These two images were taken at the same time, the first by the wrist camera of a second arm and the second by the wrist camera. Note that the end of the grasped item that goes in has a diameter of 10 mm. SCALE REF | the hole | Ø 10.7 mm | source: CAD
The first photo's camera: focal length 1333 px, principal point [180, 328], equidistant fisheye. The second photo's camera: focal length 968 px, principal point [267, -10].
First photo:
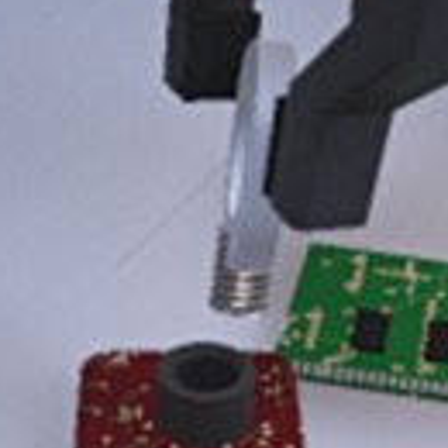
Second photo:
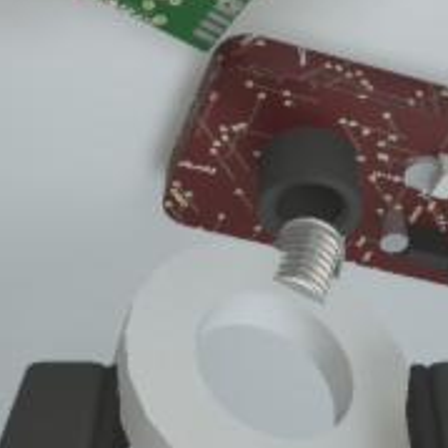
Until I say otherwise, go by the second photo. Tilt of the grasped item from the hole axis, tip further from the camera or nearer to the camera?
further
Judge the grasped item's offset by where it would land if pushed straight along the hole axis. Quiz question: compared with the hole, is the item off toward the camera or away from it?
Toward it
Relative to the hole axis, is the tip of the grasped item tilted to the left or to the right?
right
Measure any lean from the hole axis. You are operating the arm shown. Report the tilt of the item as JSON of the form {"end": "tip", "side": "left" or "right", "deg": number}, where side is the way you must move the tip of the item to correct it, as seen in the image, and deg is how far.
{"end": "tip", "side": "left", "deg": 14.1}
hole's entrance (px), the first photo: [205, 369]
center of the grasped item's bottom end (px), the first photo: [237, 309]
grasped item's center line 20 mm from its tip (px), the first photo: [253, 186]
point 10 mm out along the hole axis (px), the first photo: [207, 318]
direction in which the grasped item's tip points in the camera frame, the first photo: [-0.12, 0.95, 0.28]
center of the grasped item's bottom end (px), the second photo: [311, 244]
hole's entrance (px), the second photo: [309, 211]
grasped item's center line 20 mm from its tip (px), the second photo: [276, 347]
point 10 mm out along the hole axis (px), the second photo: [311, 265]
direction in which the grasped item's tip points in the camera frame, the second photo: [0.26, -0.40, 0.88]
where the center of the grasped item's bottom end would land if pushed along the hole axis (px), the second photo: [309, 187]
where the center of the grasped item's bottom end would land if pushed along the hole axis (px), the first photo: [235, 362]
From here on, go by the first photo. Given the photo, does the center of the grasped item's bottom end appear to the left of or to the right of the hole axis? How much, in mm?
4.8 mm right
